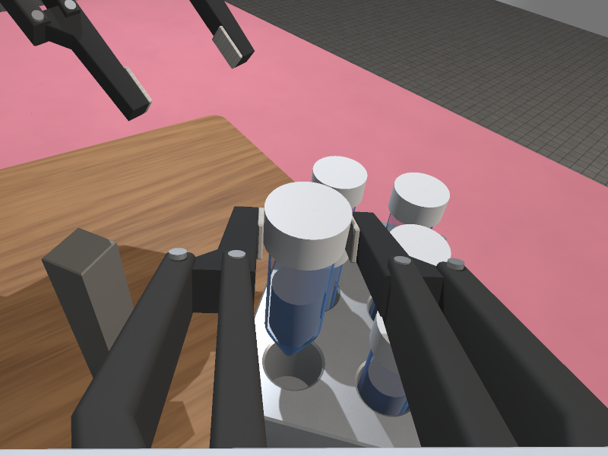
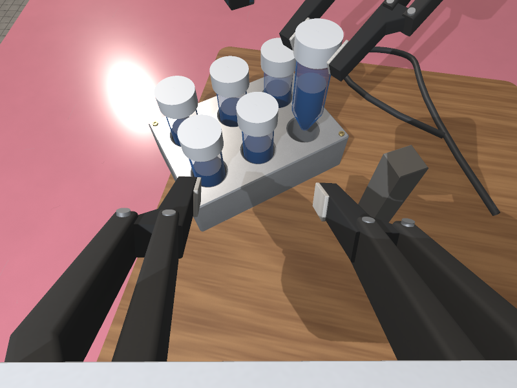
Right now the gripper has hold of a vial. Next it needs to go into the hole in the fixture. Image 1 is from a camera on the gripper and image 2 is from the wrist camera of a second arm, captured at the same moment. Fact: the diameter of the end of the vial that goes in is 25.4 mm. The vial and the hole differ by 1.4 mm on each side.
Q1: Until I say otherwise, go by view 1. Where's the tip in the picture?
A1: (289, 350)

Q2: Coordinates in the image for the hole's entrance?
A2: (293, 361)

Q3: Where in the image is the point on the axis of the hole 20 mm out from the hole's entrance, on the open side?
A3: (297, 338)

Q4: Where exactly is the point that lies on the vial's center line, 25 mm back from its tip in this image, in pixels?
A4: (293, 319)

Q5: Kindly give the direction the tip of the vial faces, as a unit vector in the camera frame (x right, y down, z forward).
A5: [-0.10, 0.73, 0.68]

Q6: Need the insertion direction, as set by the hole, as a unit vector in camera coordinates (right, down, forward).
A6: [-0.10, 0.73, 0.68]

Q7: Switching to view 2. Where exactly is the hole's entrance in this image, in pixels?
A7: (303, 128)

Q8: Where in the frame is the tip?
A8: (304, 127)

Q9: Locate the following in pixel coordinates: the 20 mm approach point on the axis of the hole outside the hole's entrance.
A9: (306, 112)

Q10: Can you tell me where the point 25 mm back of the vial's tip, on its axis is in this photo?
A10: (307, 107)

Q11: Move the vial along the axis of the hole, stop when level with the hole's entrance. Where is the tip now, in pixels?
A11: (303, 132)

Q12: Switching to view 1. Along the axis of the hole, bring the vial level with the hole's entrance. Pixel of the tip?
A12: (288, 356)

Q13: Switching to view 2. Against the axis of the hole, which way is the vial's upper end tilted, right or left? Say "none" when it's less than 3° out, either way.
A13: none

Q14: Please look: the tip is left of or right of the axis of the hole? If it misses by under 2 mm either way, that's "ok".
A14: ok

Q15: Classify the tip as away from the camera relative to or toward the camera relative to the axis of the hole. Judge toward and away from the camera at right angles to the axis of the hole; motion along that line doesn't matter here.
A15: Toward

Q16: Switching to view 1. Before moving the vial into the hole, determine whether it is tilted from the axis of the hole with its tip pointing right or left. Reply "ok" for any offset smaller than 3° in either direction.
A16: ok

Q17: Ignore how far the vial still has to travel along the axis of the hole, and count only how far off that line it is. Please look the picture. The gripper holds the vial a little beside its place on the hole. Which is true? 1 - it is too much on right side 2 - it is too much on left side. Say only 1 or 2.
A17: 2
